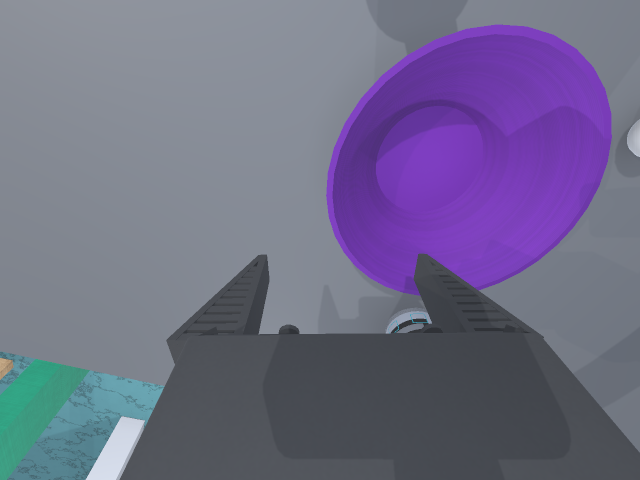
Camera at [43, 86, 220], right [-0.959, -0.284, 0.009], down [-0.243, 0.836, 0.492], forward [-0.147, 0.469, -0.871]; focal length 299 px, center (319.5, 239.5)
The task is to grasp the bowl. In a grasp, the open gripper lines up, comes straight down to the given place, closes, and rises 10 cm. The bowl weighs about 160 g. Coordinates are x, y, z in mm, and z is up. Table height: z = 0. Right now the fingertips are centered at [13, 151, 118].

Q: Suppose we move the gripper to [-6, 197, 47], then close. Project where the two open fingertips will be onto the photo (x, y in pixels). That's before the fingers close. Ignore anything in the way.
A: [296, 268] and [383, 267]

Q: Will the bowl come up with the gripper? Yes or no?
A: No
